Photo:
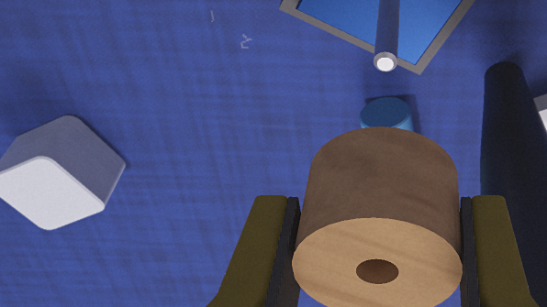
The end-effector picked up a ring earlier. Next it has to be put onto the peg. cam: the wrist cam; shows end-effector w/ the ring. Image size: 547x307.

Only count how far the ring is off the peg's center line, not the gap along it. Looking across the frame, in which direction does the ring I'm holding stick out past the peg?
To the right.

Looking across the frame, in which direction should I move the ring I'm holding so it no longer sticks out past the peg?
To the left.

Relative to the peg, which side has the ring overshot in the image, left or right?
Right

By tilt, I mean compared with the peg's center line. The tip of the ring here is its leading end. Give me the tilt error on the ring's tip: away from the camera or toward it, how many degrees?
Toward the camera, 2°
